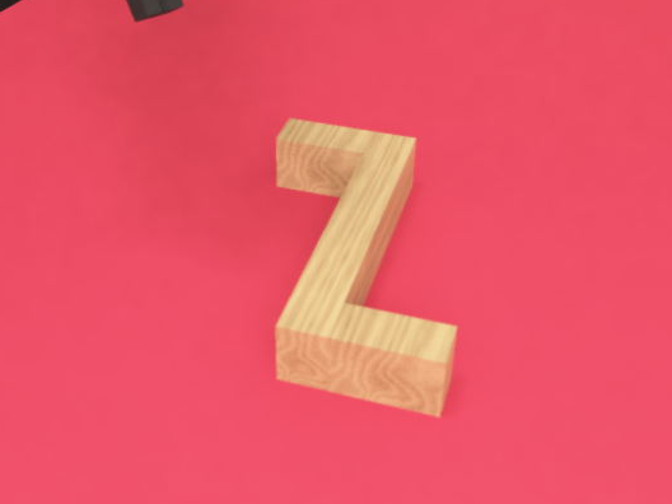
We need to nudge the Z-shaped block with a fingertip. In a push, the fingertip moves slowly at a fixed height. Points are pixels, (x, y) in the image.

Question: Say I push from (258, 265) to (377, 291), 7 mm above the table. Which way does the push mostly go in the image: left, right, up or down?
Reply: right

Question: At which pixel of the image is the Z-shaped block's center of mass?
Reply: (353, 246)

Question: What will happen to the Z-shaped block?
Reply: It slides, and turns counterclockwise by about 20° (seen from above).
